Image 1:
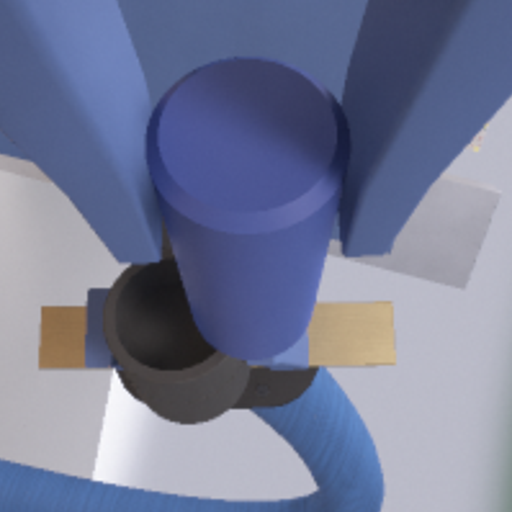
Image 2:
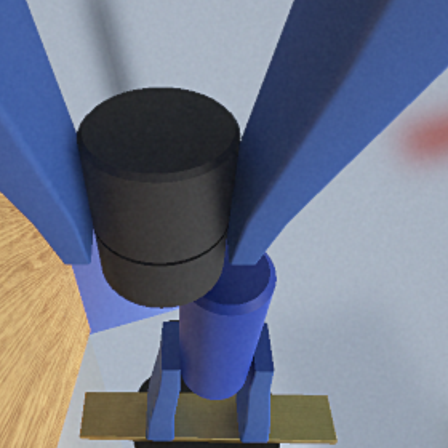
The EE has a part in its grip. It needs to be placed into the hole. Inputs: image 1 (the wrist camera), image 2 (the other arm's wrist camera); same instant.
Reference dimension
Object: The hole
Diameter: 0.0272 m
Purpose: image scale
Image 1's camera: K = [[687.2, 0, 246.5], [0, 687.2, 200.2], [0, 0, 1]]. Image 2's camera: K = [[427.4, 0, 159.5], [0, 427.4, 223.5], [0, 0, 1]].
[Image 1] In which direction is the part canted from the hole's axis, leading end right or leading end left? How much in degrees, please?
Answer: 0°
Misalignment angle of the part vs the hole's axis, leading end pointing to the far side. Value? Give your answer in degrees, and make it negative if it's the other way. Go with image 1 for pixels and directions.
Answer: +4
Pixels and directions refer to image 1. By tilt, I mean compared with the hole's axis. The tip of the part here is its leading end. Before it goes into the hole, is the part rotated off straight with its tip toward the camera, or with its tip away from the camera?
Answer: It's rotated with its tip away from the camera.
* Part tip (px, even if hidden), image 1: (252, 301)
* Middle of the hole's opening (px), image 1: (173, 311)
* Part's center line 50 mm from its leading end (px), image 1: (249, 203)
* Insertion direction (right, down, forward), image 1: [0.03, 0.50, 0.86]
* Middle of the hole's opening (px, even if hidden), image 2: (162, 257)
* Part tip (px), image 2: (227, 268)
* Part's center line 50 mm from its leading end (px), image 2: (216, 345)
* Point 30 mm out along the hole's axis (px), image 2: (163, 317)
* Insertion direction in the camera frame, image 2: [-0.02, -0.69, -0.72]
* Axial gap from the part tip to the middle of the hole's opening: 4.6 mm
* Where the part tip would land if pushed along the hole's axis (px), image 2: (229, 257)
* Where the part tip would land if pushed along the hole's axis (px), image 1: (253, 309)
